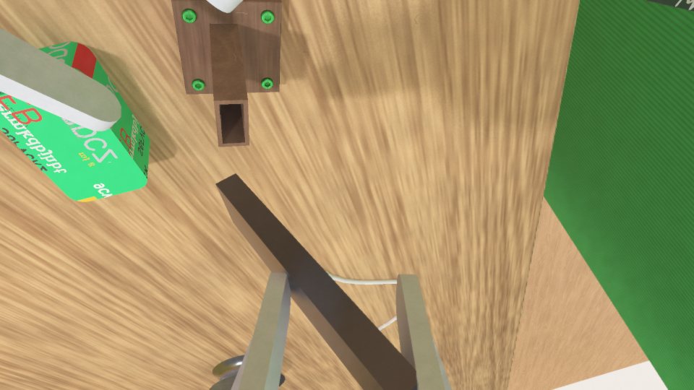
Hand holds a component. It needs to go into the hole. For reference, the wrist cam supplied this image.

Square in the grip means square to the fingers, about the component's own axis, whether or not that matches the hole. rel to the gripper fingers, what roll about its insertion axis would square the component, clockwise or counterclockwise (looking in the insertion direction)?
clockwise

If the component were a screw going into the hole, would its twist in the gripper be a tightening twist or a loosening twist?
It would be a loosening twist of 12 degrees.

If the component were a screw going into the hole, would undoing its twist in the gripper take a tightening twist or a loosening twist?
It would take a tightening twist of 12 degrees.

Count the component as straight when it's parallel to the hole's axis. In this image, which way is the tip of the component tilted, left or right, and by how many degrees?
Left, 21 degrees

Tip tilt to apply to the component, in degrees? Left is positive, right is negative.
-21°

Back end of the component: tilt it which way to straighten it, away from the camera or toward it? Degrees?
Away from the camera, 16°

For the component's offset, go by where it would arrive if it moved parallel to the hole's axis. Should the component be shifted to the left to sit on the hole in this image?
No

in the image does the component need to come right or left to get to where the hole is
right

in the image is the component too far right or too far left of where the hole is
too far left

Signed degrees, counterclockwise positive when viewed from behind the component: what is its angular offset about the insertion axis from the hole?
+13

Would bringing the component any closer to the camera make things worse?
No

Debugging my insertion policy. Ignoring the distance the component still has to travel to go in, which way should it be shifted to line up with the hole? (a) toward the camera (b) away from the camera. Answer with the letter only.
a

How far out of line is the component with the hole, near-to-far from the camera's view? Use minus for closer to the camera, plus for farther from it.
+5.7 mm
